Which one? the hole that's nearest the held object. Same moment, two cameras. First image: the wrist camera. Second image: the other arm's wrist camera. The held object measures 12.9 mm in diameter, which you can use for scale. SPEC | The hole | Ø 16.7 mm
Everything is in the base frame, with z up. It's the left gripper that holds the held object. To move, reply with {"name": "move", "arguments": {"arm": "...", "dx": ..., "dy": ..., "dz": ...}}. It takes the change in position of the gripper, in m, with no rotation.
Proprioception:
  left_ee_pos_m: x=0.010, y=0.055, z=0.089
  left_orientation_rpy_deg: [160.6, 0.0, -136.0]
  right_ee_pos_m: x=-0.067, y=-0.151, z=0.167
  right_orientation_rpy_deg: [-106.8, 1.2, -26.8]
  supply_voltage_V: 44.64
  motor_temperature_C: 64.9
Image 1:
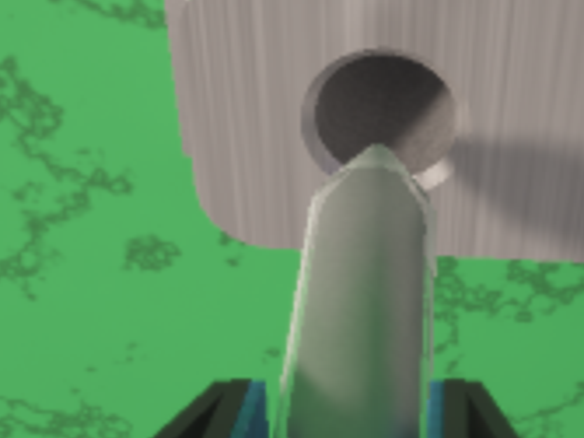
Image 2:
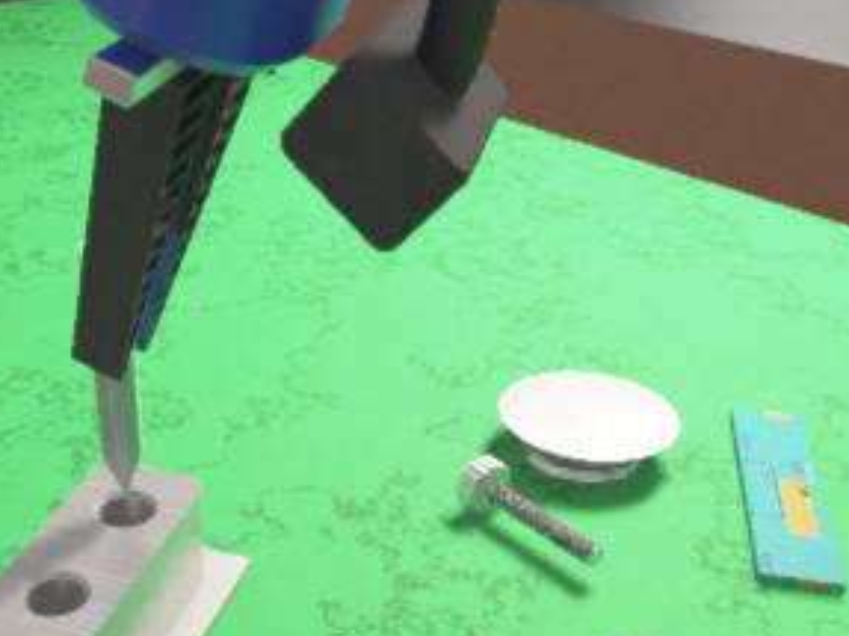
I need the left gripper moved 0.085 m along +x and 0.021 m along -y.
{"name": "move", "arguments": {"arm": "left", "dx": 0.085, "dy": -0.021, "dz": 0.000}}

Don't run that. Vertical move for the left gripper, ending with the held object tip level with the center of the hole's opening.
{"name": "move", "arguments": {"arm": "left", "dx": 0.000, "dy": 0.000, "dz": -0.006}}
